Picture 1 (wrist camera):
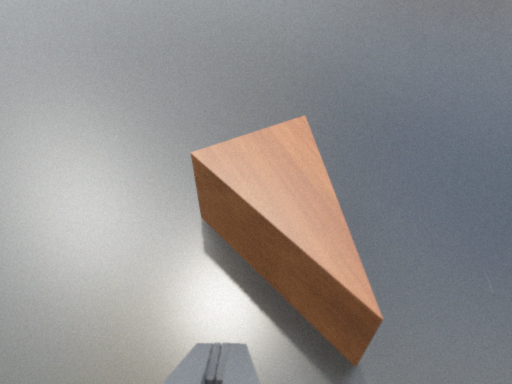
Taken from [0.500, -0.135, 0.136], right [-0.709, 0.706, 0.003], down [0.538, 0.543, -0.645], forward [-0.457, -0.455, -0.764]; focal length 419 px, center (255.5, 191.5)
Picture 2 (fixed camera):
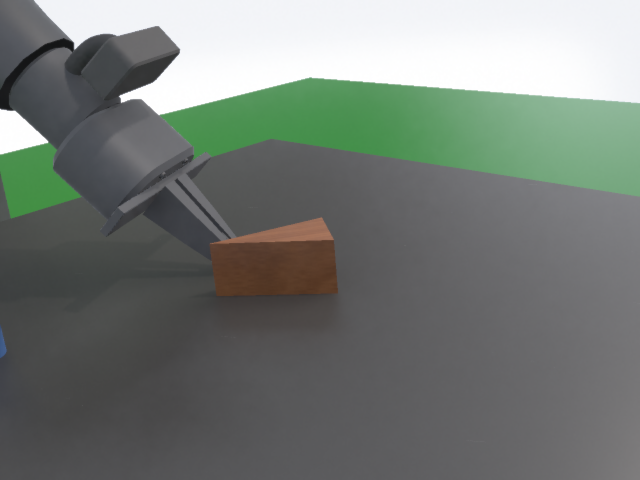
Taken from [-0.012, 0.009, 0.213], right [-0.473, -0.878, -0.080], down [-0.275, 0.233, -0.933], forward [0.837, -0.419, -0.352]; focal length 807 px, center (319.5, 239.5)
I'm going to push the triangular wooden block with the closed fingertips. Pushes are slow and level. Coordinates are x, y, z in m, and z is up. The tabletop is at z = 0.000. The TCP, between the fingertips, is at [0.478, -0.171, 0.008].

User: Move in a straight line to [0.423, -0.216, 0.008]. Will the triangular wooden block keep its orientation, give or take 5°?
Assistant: No.

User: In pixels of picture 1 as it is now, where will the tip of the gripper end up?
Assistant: [248, 185]

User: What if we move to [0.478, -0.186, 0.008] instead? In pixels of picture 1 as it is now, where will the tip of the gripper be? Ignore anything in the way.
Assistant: [189, 330]

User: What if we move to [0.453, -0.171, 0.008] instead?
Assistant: [281, 308]
